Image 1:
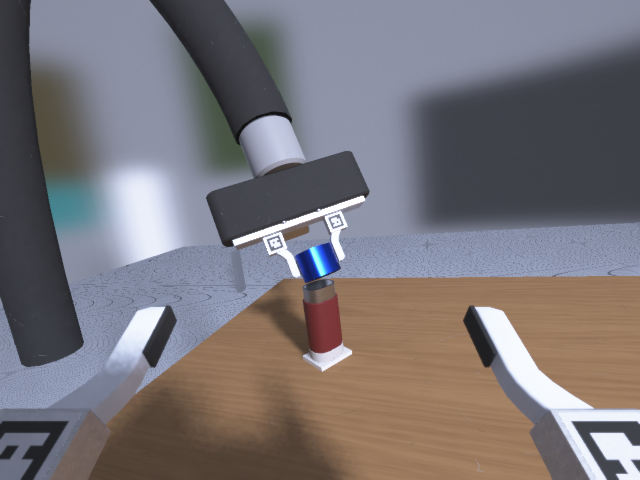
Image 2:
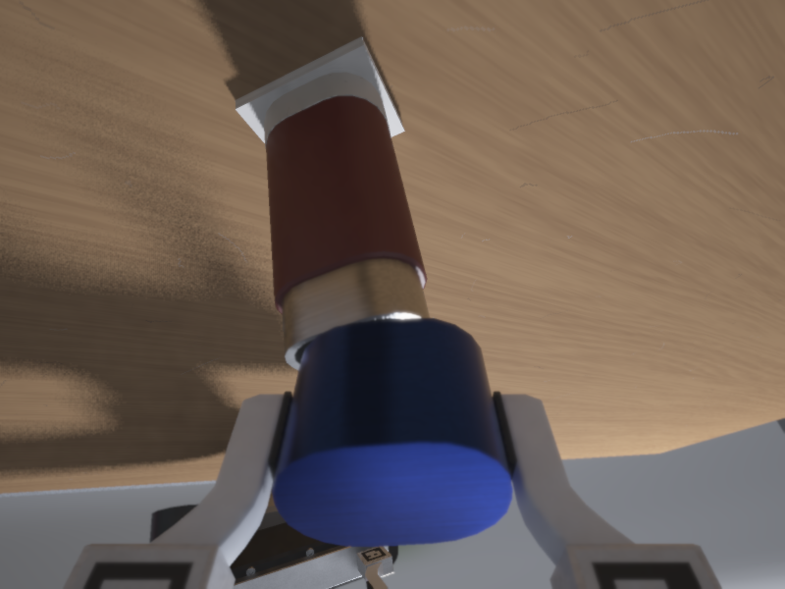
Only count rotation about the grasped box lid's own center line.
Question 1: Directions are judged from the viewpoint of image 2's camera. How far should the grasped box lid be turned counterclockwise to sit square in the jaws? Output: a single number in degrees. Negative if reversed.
-6.4

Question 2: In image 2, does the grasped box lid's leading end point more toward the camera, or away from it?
away

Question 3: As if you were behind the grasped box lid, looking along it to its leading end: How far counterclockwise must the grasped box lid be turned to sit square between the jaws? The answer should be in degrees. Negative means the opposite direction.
-6.4
